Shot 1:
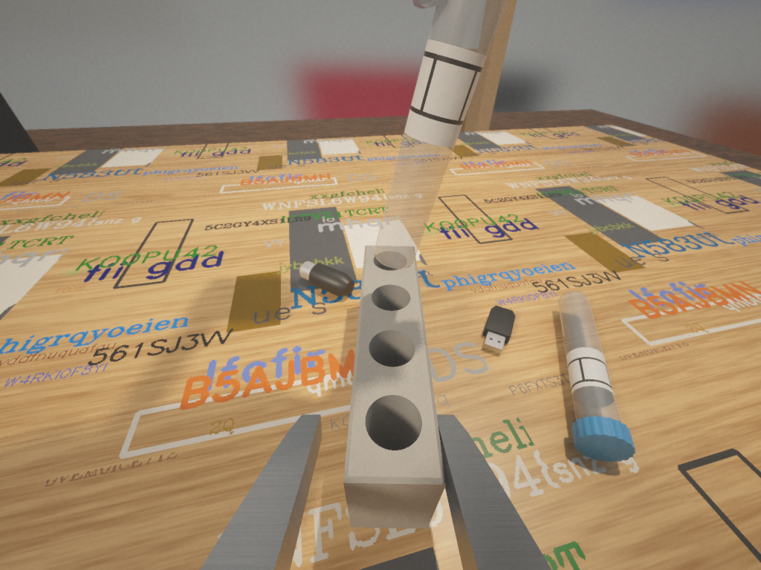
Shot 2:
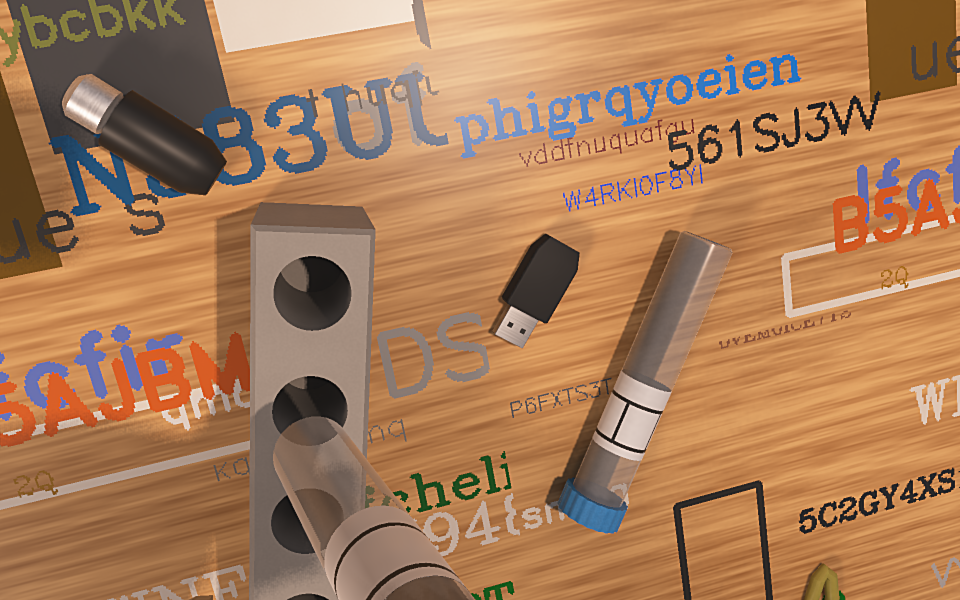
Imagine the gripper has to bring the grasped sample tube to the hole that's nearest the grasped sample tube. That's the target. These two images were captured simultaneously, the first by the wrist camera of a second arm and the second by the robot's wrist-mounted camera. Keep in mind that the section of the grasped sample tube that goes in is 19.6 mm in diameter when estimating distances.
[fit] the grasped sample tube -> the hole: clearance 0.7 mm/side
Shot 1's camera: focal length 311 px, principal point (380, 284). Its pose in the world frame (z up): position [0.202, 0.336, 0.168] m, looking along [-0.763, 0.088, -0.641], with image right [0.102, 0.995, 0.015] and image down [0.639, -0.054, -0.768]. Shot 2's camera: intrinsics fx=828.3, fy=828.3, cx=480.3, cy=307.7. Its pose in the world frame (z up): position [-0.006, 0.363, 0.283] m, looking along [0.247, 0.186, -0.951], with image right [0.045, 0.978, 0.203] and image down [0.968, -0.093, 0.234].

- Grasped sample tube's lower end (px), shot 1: (393, 258)
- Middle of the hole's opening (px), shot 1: (390, 297)
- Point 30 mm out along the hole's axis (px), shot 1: (393, 250)
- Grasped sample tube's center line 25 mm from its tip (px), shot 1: (407, 211)
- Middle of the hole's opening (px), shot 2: (310, 411)
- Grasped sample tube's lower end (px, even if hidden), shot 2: (311, 452)
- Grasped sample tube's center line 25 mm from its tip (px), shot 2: (335, 491)
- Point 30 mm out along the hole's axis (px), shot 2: (311, 453)
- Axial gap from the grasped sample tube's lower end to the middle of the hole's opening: 26.5 mm
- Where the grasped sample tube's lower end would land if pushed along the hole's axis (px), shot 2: (310, 415)
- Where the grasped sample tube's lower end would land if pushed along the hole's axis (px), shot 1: (391, 298)
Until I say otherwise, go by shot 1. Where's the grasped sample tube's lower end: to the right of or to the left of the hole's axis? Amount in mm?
0.1 mm right
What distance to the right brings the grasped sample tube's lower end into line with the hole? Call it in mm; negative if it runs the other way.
-0.1
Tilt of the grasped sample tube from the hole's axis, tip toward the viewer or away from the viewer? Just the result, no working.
Toward
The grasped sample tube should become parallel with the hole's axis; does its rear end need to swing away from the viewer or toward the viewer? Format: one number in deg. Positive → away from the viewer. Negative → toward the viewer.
-2
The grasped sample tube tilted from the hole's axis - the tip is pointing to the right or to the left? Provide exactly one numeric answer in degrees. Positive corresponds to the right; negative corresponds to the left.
-12
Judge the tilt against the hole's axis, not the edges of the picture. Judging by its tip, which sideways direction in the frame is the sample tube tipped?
Left
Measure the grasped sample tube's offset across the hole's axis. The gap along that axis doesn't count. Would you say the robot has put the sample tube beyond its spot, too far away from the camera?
No
